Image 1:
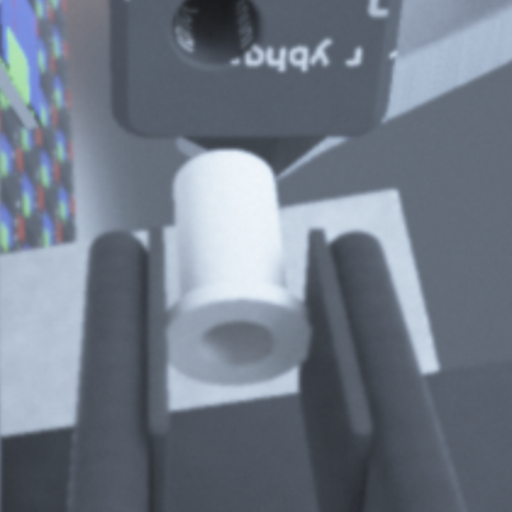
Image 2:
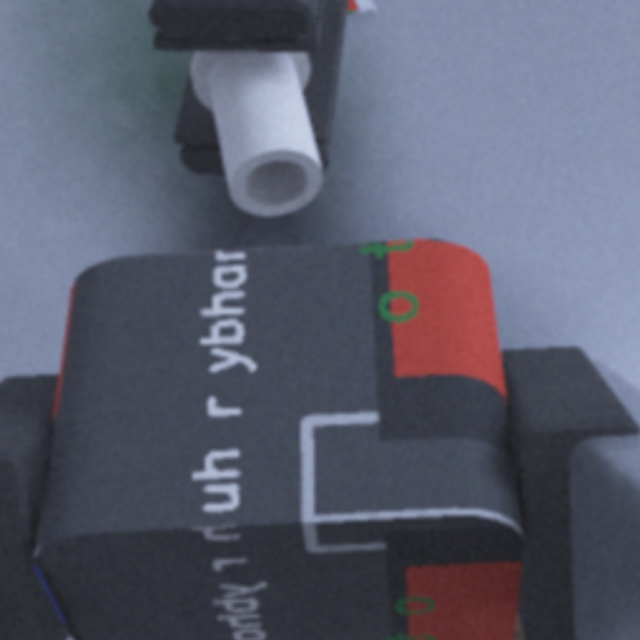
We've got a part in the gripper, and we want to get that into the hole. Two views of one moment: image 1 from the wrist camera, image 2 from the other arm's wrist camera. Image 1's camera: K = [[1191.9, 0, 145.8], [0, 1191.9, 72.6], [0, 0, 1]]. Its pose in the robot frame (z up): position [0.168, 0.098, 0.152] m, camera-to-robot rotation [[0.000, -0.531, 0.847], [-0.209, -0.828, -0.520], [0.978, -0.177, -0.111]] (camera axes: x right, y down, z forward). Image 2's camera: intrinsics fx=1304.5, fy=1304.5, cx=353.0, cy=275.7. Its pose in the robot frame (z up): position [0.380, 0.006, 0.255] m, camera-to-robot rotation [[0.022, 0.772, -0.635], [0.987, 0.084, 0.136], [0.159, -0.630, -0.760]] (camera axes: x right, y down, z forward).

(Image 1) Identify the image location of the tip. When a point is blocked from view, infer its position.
(223, 185)
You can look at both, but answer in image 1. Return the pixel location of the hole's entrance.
(216, 29)
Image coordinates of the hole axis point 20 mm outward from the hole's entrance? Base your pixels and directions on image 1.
(225, 116)
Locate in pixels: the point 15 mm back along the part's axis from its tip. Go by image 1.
(232, 294)
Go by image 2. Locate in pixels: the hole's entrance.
(301, 385)
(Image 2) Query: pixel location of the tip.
(276, 183)
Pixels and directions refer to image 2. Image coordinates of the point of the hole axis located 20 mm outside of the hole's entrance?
(300, 238)
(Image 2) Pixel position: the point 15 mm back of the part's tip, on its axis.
(256, 97)
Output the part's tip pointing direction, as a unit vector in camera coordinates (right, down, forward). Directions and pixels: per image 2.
[0.20, 0.76, -0.62]
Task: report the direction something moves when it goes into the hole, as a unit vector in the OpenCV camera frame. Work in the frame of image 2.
[0.03, 0.77, -0.63]
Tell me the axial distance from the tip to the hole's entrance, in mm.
29
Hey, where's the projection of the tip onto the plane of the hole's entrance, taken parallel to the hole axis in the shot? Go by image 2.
(274, 391)
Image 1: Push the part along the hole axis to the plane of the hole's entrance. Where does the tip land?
(210, 48)
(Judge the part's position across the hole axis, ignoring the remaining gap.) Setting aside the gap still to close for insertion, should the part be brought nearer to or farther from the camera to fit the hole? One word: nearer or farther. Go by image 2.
nearer
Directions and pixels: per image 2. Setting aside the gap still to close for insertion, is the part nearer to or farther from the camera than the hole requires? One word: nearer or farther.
farther
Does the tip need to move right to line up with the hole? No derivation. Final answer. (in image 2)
Yes
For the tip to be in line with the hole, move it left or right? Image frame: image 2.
Right
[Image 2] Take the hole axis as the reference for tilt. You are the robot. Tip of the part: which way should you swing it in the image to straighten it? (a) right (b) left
b
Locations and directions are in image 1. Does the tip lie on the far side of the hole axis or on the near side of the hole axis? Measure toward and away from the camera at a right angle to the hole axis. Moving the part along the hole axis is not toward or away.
Far side
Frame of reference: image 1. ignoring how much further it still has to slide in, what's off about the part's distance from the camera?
it's too far
